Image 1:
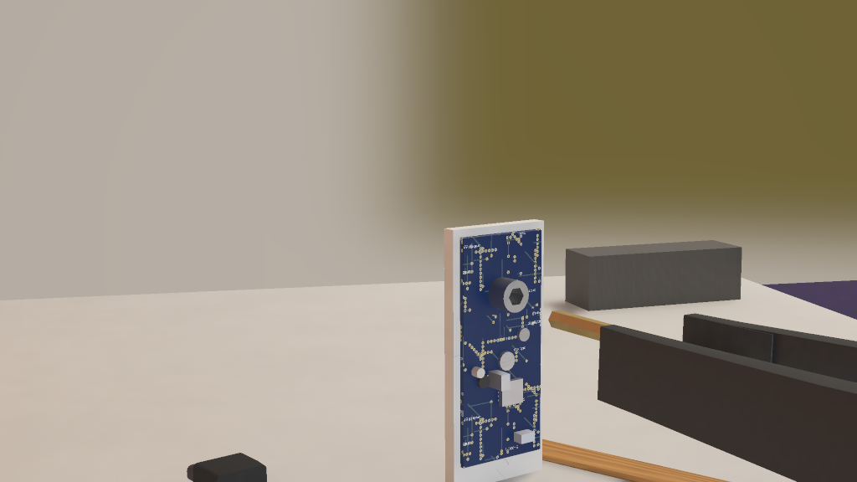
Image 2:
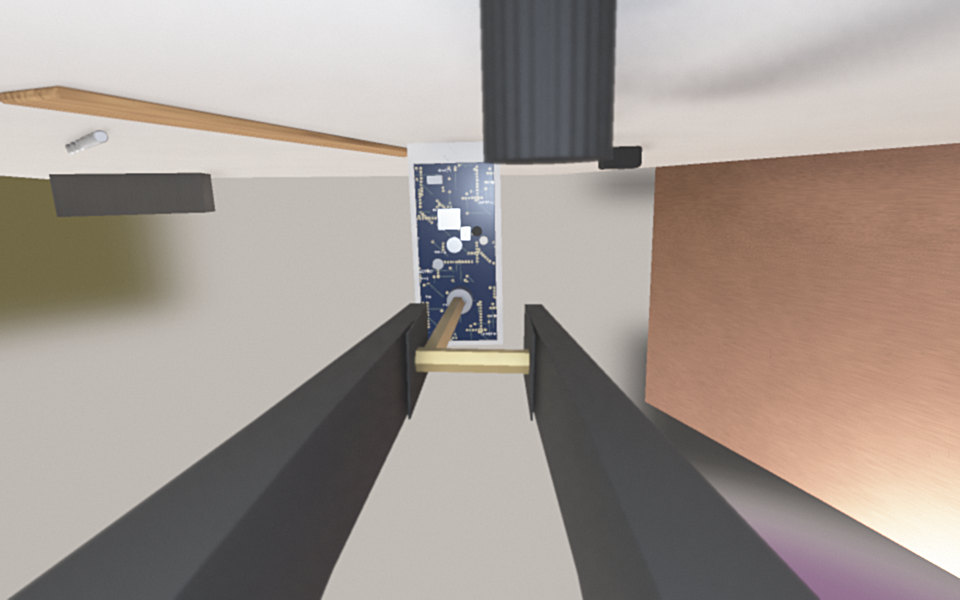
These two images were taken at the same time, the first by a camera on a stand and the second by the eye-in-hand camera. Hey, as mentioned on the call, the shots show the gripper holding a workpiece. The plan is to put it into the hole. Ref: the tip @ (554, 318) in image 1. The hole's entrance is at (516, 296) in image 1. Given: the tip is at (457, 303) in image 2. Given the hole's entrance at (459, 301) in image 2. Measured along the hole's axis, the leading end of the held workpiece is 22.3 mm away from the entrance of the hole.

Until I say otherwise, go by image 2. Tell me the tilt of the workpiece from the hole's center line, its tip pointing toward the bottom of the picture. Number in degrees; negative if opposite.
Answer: +1

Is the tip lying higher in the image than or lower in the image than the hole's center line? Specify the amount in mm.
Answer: 4.3 mm higher

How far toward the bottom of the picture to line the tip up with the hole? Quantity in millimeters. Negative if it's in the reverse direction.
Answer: +4.3

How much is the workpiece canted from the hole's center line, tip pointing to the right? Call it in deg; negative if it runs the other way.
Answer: +1
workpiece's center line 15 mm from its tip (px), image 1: (584, 326)
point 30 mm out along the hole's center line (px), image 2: (454, 317)
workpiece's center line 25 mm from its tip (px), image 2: (451, 316)
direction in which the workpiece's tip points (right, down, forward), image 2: [0.04, -0.17, 0.98]
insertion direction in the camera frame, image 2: [0.01, -0.20, 0.98]
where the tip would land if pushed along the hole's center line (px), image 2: (461, 292)
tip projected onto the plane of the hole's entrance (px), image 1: (514, 308)
